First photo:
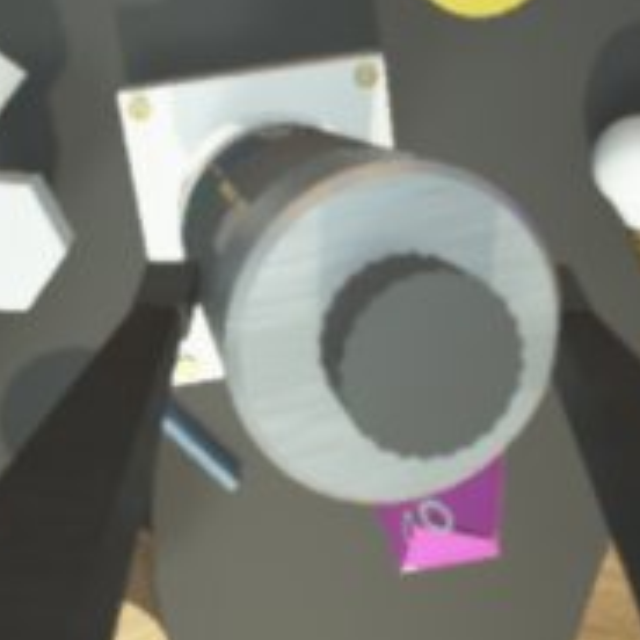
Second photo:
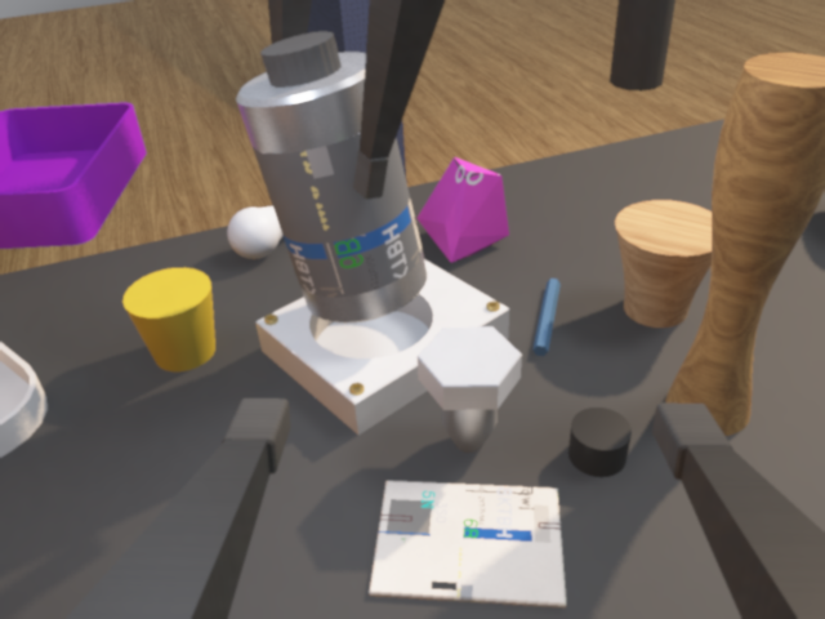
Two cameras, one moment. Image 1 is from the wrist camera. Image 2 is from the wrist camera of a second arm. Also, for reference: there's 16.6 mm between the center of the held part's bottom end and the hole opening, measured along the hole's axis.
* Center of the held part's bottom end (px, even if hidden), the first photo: (279, 222)
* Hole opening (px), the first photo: (276, 208)
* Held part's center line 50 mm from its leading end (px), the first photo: (325, 265)
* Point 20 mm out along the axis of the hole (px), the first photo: (279, 227)
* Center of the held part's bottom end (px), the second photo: (367, 289)
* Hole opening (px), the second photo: (371, 318)
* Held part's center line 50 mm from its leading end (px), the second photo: (339, 190)
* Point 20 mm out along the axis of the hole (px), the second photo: (367, 283)
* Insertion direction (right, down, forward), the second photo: [0.05, 0.80, 0.60]
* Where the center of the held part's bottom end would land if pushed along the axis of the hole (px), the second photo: (370, 318)
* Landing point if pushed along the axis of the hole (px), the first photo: (276, 206)
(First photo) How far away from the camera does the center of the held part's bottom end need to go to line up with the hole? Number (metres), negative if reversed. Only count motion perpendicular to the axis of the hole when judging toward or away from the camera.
0.0005
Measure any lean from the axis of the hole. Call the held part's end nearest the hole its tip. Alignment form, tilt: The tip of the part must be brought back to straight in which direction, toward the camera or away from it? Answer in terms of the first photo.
The tip must be brought back 4° toward the camera.
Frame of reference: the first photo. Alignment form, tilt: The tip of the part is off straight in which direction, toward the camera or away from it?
The tip is off straight by 4° away from the camera.
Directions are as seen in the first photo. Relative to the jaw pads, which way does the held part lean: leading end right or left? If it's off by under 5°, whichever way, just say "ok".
Left
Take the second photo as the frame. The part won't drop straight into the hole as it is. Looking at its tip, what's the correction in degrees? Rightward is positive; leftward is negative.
-9°
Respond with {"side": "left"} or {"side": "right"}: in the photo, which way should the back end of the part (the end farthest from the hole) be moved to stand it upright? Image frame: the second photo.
{"side": "right"}
